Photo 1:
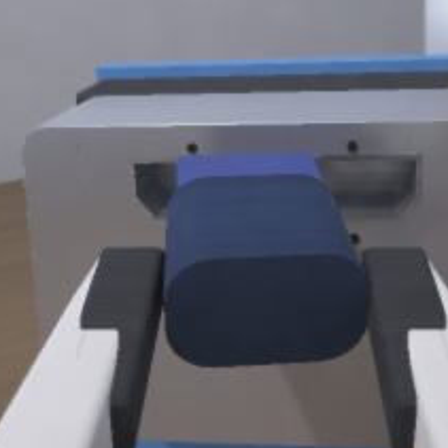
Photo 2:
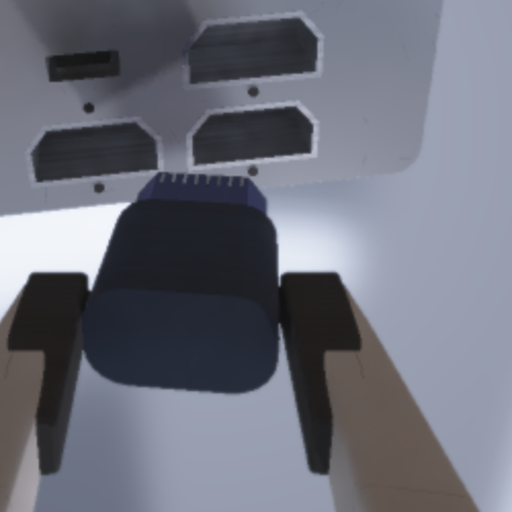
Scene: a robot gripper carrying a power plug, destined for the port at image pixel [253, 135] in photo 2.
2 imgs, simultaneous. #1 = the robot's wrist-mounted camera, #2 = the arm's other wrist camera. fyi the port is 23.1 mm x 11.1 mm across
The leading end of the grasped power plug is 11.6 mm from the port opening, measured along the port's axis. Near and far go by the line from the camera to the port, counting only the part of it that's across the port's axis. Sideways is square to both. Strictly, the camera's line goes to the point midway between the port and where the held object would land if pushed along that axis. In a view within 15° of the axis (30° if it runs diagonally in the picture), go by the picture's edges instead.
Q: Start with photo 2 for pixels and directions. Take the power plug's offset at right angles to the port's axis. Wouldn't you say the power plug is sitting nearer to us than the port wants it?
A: No

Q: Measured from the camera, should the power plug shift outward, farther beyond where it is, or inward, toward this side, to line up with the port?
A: Inward

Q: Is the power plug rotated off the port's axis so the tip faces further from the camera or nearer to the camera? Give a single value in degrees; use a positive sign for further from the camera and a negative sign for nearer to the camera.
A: 11.6

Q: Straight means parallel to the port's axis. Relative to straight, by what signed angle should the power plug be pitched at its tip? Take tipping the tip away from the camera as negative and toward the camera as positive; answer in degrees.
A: +11.6°

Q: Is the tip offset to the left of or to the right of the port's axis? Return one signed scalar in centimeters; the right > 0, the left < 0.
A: -1.23

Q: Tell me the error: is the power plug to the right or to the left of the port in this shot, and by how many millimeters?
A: To the left, 12.3 millimeters

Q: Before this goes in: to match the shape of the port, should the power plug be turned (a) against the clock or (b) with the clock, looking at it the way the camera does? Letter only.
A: a

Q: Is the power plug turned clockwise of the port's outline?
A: Yes.

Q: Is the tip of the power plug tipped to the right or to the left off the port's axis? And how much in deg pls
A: Right, 10.0 deg

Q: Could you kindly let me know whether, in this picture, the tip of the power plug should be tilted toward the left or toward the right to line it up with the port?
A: The tip should be tilted toward the left.

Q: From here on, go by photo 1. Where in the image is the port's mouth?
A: [195, 190]

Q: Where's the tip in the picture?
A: [244, 182]

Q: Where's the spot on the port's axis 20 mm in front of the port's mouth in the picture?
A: [169, 227]

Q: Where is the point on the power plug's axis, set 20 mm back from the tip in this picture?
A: [255, 240]

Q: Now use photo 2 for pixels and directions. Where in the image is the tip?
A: [202, 200]

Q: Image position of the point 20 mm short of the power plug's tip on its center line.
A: [192, 264]

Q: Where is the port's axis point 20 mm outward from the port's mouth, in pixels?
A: [277, 199]

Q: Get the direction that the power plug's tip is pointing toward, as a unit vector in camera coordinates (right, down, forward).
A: [0.10, -0.39, 0.91]

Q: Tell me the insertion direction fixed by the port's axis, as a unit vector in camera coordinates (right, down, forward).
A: [-0.12, -0.52, 0.85]

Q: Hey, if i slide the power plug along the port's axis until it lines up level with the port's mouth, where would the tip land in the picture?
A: [193, 163]

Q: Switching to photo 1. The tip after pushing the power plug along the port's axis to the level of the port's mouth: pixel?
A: [253, 164]

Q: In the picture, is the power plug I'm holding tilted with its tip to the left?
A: Yes

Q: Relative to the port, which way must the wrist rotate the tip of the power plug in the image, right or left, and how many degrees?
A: Right, 15.3 degrees

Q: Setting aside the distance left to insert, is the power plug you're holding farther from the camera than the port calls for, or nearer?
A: Nearer

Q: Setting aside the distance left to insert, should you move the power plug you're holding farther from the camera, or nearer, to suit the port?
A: Farther
